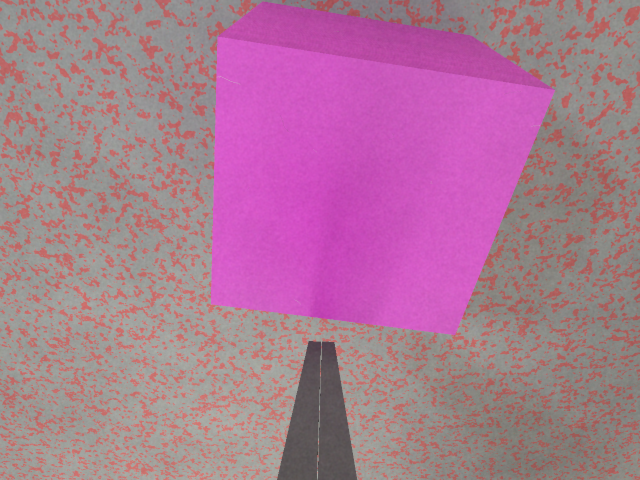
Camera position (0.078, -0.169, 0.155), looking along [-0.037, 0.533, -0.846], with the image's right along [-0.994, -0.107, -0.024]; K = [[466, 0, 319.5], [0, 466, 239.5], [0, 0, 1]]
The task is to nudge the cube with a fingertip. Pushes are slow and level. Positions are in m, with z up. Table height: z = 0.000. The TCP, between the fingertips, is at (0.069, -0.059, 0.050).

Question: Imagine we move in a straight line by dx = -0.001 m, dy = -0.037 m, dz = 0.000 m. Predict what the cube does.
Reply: It slides along with almost no turn.

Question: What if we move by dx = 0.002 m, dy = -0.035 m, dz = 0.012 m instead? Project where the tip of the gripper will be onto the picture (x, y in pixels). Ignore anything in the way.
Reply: (328, 296)

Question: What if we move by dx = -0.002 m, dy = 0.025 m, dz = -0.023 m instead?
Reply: (321, 359)

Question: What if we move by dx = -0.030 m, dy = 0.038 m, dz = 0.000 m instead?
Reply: (391, 440)
